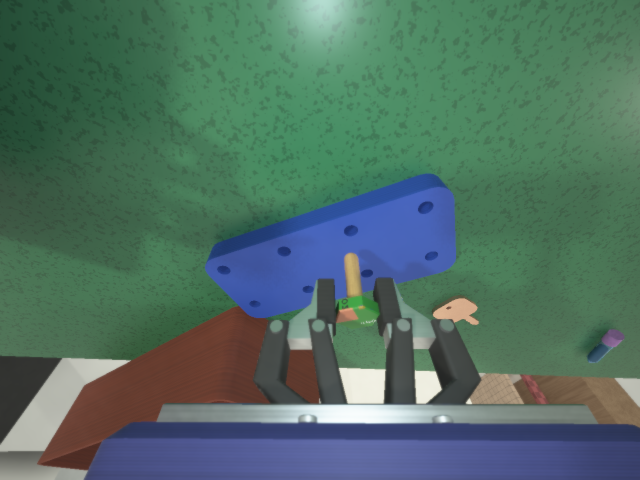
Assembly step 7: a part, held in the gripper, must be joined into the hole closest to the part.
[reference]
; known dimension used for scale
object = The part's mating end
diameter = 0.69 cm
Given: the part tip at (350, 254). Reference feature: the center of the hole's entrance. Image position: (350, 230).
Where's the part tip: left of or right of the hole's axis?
left
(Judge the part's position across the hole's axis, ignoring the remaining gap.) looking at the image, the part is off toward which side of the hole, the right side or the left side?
the left side
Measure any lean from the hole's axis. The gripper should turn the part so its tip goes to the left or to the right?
So the tip goes to the left.
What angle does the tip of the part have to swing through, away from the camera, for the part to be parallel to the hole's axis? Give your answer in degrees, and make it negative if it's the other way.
3.8
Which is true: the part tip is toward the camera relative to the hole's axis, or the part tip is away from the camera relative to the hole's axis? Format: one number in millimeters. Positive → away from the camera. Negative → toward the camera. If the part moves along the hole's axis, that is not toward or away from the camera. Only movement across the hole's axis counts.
7.5
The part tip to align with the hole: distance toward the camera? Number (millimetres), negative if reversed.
7.5
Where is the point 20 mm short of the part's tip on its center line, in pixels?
(354, 288)
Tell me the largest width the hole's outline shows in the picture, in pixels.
14
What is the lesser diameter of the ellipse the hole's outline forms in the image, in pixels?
11
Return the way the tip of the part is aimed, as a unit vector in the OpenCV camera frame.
[0.01, -0.71, 0.71]
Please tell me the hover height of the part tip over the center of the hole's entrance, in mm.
8.8
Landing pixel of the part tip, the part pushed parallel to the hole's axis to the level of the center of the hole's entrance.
(348, 242)
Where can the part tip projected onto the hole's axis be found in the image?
(353, 242)
